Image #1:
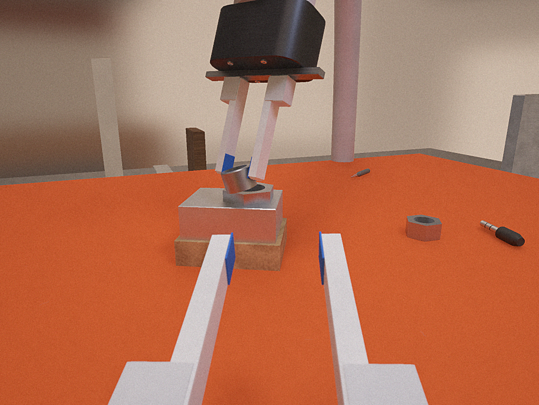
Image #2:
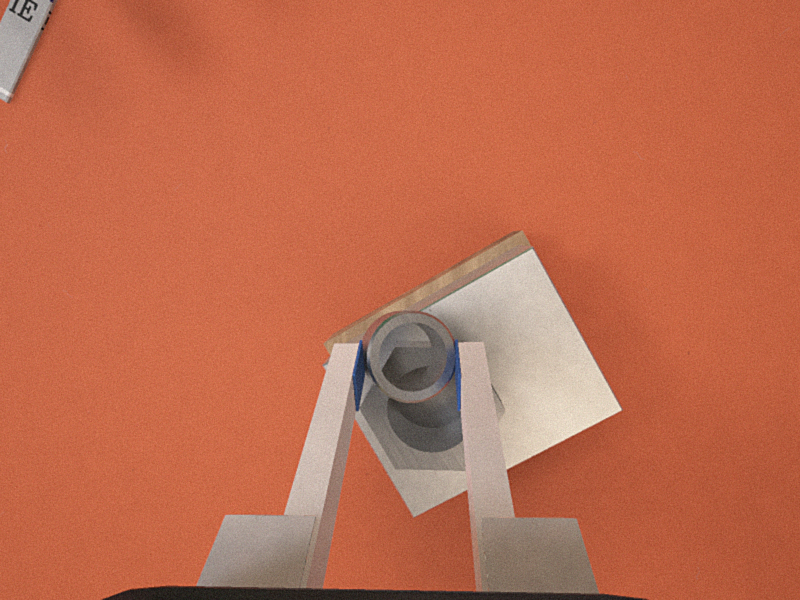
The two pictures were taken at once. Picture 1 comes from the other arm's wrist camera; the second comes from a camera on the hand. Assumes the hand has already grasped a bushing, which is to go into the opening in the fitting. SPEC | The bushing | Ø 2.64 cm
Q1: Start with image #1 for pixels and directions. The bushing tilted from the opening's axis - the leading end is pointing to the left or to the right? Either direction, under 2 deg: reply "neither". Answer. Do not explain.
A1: right
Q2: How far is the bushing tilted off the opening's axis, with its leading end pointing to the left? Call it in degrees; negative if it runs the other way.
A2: -16
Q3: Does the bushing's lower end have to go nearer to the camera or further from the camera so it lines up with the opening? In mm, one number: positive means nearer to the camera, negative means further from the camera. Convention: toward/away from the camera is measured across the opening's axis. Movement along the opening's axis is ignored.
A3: -22
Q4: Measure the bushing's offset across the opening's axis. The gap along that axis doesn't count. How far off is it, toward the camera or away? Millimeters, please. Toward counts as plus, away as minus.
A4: +22 mm
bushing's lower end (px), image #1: [241, 188]
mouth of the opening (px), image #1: [248, 187]
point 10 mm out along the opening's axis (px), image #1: [248, 176]
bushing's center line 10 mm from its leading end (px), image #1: [238, 177]
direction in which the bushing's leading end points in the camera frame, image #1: [0.28, 0.93, 0.24]
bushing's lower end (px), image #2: [401, 352]
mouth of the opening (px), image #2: [431, 409]
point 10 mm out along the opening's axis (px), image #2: [431, 420]
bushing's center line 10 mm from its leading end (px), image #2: [408, 354]
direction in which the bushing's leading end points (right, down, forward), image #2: [-0.19, 0.02, 0.98]
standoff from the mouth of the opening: 5 mm
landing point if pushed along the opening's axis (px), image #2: [402, 349]
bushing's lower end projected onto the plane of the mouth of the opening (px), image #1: [242, 193]
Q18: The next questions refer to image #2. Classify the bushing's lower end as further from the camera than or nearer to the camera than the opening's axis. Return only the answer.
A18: nearer
